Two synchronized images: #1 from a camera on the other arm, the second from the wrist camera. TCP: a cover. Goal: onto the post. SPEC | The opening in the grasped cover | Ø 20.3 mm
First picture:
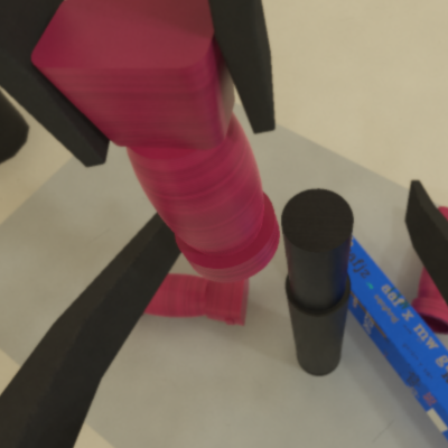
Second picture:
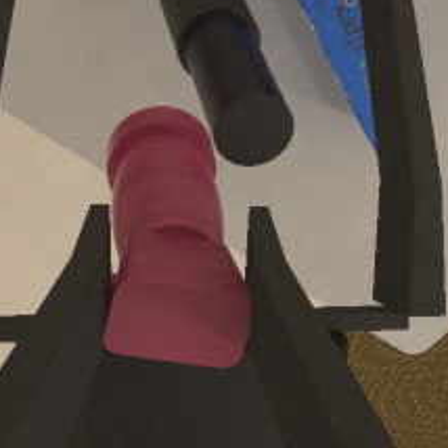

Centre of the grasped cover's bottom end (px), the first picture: (232, 238)
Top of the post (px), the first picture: (317, 219)
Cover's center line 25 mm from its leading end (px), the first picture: (206, 185)
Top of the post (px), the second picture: (253, 131)
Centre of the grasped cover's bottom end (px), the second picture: (159, 153)
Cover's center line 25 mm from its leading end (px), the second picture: (166, 208)
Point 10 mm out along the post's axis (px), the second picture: (262, 152)
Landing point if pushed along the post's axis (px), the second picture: (159, 151)
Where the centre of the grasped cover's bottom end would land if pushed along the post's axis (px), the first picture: (233, 240)

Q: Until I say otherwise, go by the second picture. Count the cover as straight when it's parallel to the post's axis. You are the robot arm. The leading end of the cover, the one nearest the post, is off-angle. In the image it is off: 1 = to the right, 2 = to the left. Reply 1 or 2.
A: 1

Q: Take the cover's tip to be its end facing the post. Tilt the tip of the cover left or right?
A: Left

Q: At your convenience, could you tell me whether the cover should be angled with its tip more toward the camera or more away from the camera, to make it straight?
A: Toward

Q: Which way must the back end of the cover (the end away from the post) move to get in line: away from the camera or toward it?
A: Away from the camera

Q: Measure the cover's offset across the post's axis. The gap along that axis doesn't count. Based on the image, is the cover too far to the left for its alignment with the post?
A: Yes

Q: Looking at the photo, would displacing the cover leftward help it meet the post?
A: No
